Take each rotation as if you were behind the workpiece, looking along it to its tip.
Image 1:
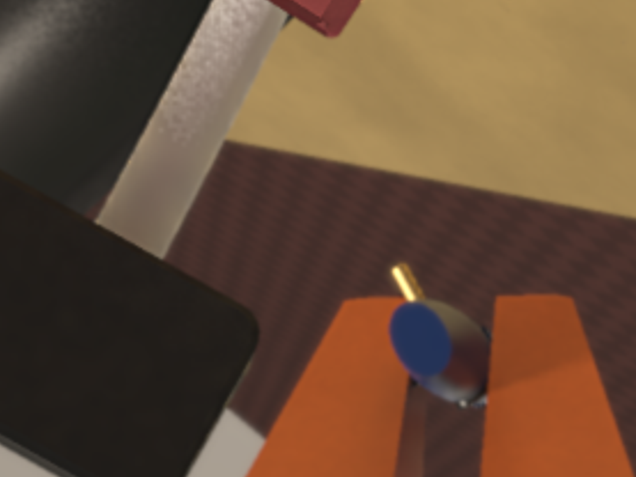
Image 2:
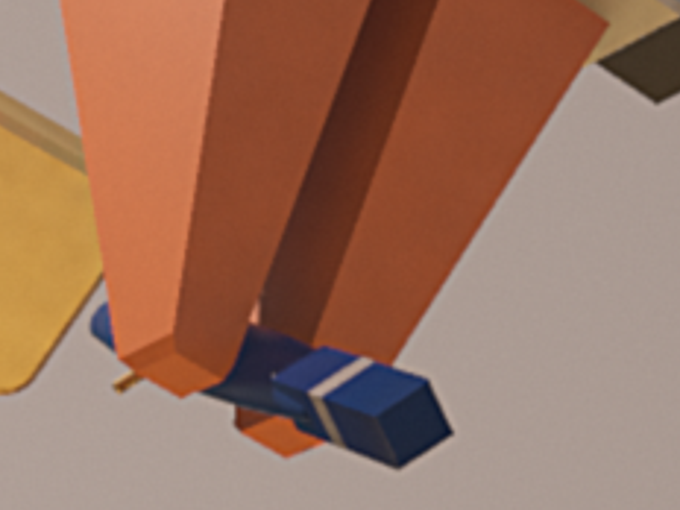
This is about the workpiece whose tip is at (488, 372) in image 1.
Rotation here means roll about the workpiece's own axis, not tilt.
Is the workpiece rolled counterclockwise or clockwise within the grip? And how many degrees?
30° counterclockwise
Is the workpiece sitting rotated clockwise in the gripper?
no
